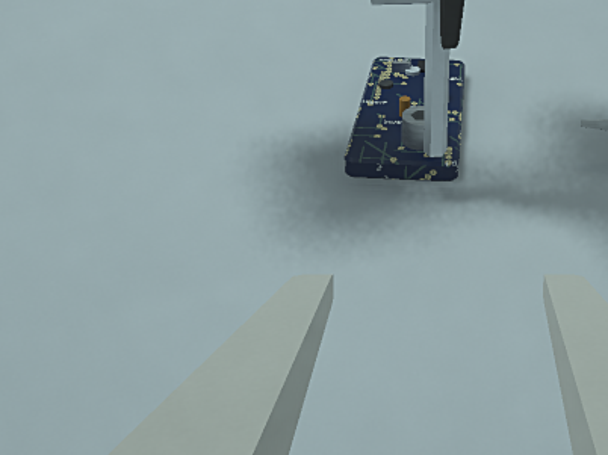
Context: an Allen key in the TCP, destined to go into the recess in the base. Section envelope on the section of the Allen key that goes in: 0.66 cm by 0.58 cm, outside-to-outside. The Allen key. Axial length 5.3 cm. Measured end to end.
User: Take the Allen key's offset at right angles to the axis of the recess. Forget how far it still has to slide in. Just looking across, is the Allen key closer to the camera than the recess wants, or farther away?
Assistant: closer
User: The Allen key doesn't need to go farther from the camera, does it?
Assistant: Yes, it does.
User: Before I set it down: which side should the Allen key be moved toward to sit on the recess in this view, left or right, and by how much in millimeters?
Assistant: Left, 4.1 millimeters
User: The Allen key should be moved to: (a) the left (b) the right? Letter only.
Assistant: a
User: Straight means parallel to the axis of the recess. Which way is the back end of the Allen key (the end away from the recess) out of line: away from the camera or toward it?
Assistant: Toward it
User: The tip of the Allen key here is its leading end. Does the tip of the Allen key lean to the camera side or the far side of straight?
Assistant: It leans to the far side, by 3°.
